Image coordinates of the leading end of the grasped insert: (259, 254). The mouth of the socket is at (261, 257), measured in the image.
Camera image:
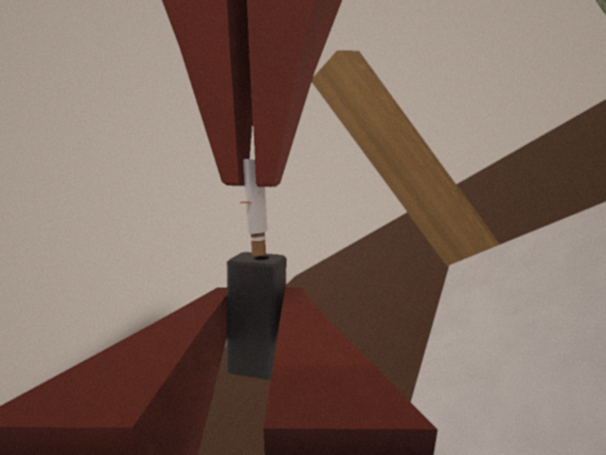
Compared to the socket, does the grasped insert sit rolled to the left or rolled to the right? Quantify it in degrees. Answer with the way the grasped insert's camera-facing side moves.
Left, 2°
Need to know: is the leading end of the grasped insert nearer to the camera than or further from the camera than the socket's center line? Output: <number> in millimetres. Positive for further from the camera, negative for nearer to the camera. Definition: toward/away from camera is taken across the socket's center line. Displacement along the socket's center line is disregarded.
-5.8
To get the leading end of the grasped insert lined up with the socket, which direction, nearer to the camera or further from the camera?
Further
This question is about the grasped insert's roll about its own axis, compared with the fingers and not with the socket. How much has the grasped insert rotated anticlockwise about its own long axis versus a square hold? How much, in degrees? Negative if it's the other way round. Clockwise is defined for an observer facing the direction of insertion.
-5
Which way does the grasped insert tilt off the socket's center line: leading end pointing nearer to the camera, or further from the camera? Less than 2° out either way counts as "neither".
Nearer
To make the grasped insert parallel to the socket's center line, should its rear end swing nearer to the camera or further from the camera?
Nearer
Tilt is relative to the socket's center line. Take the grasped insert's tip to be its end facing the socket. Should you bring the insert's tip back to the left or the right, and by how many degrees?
The left, 4°
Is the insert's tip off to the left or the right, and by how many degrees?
The right, 4°
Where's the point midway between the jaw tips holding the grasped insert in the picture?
(251, 186)
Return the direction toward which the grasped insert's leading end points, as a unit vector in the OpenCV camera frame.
[0.05, 1.00, 0.05]
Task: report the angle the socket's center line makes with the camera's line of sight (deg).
76°
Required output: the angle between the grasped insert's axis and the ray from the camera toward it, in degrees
83°
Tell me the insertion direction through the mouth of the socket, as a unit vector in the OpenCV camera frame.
[-0.03, 0.99, 0.15]
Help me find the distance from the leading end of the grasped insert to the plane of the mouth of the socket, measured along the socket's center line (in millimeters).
2.6 mm
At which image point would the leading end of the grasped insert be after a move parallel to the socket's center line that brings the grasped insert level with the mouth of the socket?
(258, 261)
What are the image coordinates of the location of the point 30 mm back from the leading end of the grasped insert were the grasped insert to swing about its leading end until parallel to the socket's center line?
(260, 165)
